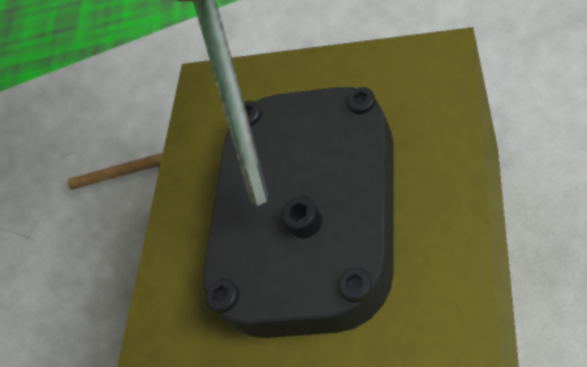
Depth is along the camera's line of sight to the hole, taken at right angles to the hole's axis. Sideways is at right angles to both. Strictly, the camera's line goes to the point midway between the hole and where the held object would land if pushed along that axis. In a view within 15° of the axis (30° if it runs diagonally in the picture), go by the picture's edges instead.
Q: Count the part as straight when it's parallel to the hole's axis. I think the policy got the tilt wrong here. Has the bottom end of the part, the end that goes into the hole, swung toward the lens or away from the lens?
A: toward
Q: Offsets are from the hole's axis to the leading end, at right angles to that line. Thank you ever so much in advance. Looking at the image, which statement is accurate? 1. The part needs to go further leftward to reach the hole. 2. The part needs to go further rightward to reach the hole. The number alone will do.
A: 2
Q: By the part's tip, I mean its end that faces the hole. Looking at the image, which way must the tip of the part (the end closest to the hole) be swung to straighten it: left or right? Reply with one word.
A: right
